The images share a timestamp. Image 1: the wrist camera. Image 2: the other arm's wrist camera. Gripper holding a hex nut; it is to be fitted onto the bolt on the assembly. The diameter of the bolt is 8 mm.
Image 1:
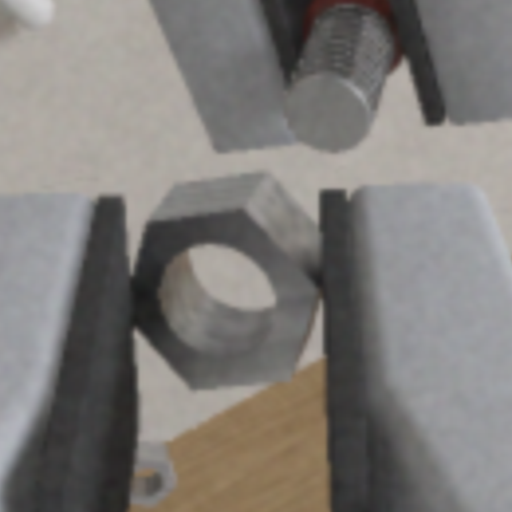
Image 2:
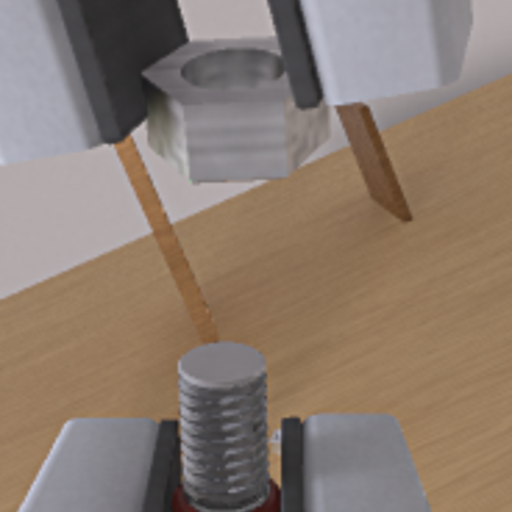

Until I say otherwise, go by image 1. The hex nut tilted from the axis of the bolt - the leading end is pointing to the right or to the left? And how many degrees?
4° right
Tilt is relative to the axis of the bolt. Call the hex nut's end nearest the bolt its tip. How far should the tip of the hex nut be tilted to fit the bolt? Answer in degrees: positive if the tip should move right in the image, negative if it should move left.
-4°
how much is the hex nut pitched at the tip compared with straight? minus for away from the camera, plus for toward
-10°
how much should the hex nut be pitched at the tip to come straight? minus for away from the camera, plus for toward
+10°
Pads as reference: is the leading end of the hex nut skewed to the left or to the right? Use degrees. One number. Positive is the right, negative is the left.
14
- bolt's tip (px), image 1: [326, 115]
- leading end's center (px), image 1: [243, 256]
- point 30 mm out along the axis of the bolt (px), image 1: [241, 354]
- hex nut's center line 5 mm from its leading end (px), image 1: [224, 289]
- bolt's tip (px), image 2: [221, 361]
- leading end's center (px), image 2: [239, 144]
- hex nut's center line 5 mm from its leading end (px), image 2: [235, 89]
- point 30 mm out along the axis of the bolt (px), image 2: [208, 23]
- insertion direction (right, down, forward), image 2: [0.02, 0.96, 0.28]
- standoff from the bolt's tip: 20.1 mm
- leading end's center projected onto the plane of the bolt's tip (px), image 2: [246, 365]
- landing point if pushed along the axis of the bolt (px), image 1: [300, 111]
